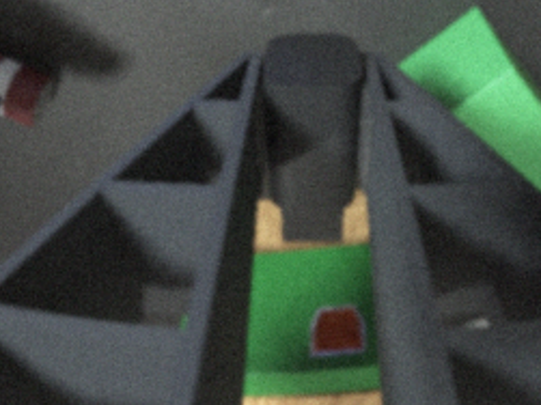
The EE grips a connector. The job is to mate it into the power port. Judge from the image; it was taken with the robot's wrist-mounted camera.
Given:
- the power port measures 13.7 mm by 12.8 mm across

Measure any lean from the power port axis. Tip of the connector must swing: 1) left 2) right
2
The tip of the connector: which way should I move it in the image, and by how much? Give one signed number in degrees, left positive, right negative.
-9°
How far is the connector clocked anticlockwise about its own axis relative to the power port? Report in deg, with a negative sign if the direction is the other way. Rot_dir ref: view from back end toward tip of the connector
0
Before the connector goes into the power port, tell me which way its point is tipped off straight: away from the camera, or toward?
Away
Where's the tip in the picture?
(312, 219)
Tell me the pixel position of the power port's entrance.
(337, 329)
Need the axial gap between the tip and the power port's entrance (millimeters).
44
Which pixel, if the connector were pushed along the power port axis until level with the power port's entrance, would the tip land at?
(337, 326)
